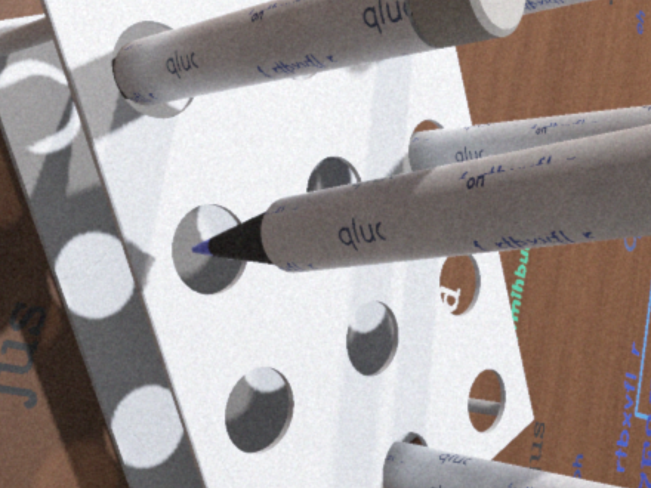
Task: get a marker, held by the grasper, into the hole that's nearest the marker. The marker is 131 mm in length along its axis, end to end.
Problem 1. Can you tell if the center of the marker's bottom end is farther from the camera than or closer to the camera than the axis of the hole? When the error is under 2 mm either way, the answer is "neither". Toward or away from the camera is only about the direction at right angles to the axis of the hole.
Closer
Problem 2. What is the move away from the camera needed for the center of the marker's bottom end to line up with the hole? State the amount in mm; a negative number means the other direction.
13
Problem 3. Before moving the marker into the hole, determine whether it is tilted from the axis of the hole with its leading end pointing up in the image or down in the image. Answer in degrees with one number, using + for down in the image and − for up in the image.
5
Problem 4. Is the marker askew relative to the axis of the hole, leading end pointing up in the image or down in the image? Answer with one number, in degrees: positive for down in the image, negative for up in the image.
5
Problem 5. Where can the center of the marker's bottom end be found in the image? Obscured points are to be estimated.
[194, 249]
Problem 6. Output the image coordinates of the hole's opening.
[211, 249]
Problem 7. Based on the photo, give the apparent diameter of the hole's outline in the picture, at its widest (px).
91 px
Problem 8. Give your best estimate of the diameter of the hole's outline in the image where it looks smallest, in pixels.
77 px
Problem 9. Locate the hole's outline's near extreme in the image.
[171, 249]
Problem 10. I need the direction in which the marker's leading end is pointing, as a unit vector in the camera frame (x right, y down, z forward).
[-0.76, 0.09, 0.65]
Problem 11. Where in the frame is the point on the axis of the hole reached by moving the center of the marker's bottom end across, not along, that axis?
[242, 249]
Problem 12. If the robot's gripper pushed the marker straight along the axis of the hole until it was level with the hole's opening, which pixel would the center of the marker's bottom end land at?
[164, 249]
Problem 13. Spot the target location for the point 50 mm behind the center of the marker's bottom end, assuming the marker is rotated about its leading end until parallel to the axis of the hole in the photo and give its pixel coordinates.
[358, 251]
